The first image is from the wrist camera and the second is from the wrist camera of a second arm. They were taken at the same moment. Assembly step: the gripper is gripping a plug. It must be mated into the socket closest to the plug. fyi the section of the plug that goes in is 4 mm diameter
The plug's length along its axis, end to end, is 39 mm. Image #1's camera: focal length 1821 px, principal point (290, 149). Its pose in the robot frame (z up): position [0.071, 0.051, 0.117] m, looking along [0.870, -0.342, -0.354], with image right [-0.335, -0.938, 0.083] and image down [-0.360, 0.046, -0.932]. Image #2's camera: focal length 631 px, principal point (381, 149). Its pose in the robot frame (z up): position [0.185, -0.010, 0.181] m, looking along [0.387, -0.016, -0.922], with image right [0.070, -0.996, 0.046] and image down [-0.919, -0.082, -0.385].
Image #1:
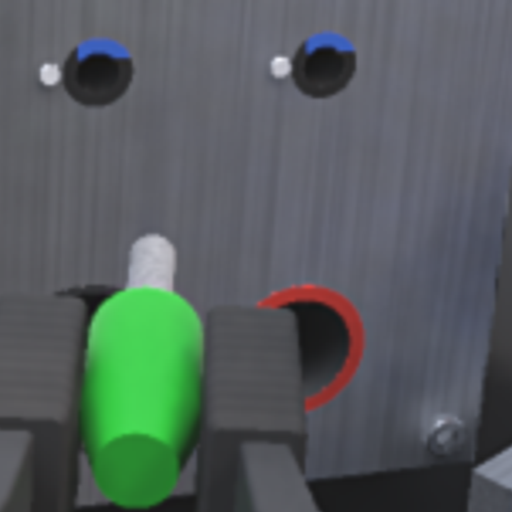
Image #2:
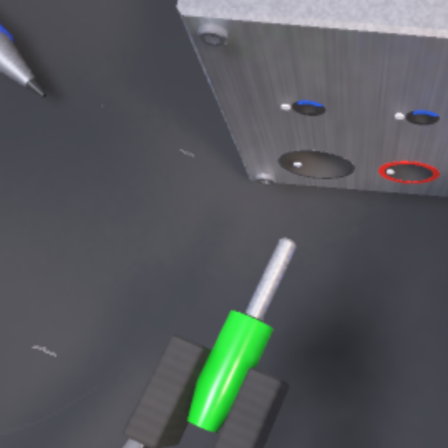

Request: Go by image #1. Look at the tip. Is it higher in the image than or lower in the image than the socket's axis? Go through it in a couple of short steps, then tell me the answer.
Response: Tip at (153, 252), socket at (97, 72)
Gap along the axis ≈ 28.3 mm
Pushed straight in, it lands at (80, 143)
Its miss has a component of 67.7 px down in the image
Scale that way ≈ 8.88 px/mm
Offset = 67.7 / 8.88 = 7.6 mm
Answer: Lower

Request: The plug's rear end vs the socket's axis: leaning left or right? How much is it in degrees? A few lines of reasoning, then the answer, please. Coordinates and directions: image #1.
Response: Tip at (153, 252)
30 mm back along its center line: (140, 408)
If it were straight, that would be at (256, 410)
The difference has a component of 112.2 px left
At about 12.59 px/mm, that's 112.2 / 12.59 = 8.9 mm
Its rear end leans asin(8.9 / 30) = 17° that way, so its tip points right
Answer: 17 degrees left

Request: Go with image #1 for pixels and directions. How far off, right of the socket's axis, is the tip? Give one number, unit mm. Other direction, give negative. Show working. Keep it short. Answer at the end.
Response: Tip at (153, 252), socket at (97, 72)
Gap along the axis ≈ 28.3 mm
Pushed straight in, it lands at (80, 143)
Its miss has a component of 20.2 px left
Scale that way ≈ 9.36 px/mm
Offset = 20.2 / 9.36 = 2.2 mm
Answer: -2.2

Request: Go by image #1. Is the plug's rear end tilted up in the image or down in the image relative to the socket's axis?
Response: Up
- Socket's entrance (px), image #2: (308, 108)
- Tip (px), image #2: (289, 240)
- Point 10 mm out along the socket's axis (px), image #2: (303, 149)
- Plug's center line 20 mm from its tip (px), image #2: (247, 329)
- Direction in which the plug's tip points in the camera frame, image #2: [0.36, -0.85, 0.39]
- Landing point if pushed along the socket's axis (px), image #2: (304, 122)

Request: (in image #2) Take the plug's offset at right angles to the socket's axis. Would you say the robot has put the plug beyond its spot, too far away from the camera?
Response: Yes

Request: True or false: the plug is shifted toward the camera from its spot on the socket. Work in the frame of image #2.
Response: False
